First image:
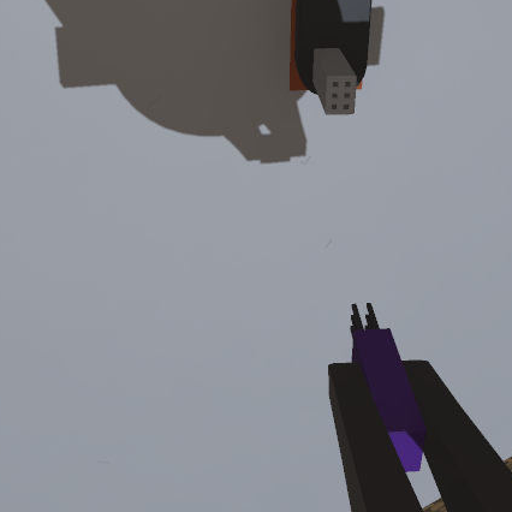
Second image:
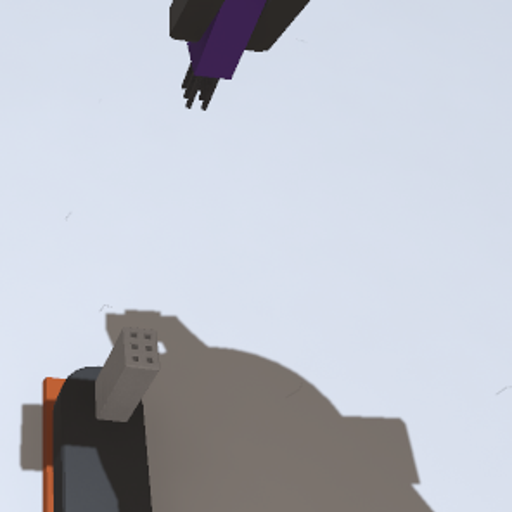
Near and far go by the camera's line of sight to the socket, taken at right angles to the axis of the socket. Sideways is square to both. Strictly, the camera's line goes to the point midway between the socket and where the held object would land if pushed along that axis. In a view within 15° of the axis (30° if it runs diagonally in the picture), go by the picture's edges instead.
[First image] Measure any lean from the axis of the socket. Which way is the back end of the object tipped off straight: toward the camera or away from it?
The back end is tipped away from the camera.

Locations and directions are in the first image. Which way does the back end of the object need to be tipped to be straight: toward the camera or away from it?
The back end needs to be tipped toward the camera.

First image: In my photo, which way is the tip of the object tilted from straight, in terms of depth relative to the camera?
Toward the camera

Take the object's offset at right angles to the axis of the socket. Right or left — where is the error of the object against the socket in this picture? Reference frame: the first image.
Left

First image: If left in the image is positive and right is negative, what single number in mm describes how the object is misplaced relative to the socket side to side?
+15 mm

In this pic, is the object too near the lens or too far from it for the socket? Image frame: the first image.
Too far
